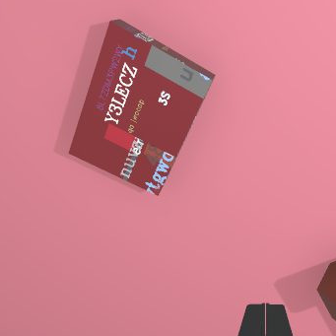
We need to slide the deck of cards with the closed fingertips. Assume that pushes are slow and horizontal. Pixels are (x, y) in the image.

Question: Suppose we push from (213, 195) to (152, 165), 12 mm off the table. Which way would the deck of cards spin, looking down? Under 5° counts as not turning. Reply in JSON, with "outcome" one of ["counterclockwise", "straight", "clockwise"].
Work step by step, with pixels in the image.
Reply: In the image, it goes mostly left.
The center of mass is at (140, 114).
The push's line passes below the center of mass.
Pushing left, below the center of mass, turns it clockwise.
Answer: {"outcome": "clockwise"}
